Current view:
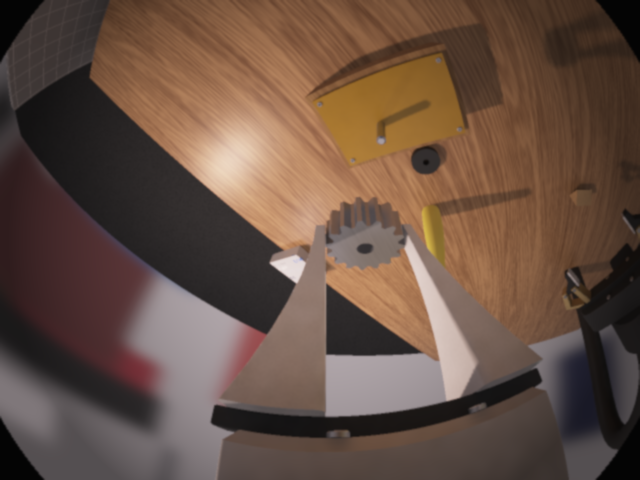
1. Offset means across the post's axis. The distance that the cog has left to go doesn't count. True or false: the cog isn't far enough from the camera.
False
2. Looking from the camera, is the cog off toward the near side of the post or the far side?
Far side
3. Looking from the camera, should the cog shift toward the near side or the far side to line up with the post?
Near side
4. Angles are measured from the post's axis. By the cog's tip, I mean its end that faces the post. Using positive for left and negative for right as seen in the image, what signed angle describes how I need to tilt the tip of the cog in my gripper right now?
-8.2°
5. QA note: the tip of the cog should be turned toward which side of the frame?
Right
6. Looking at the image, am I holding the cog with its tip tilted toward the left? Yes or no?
Yes
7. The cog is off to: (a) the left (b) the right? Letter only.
a
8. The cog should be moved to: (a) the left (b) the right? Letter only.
b
